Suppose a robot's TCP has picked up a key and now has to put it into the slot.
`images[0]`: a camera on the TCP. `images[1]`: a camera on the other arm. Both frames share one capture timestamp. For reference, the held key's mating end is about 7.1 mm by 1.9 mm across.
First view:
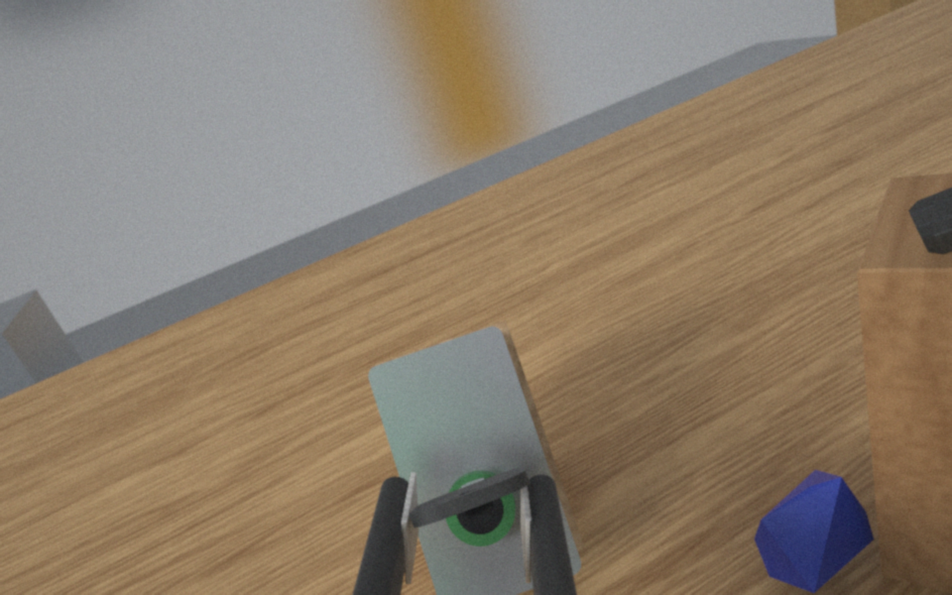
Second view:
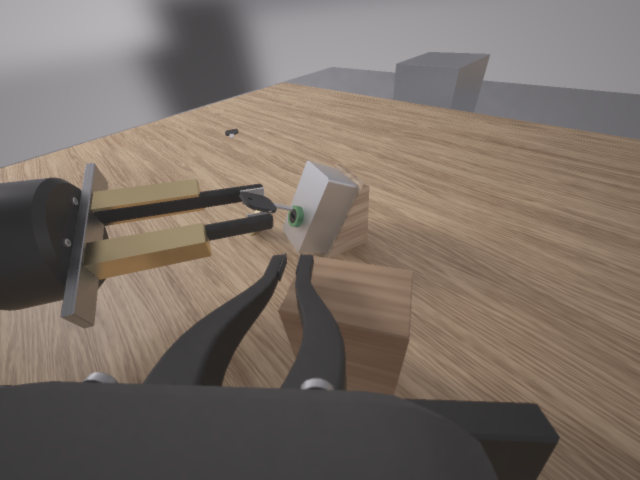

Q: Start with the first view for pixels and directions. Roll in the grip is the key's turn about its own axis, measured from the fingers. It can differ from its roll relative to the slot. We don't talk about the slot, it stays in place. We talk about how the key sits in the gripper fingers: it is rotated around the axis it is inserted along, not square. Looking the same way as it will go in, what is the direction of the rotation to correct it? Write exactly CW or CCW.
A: CW
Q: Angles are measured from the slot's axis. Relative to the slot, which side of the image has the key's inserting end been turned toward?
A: Left
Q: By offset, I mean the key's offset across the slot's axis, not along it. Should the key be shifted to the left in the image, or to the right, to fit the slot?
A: It should be shifted to the right.
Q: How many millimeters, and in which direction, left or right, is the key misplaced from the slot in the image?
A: 1.9 mm, left
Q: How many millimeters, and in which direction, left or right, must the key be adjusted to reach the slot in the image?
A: 1.9 mm, right
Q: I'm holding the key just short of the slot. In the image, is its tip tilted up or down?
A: Down
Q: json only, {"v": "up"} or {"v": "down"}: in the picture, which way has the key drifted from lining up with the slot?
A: {"v": "up"}
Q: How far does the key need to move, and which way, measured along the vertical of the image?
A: 7.0 mm toward the bottom
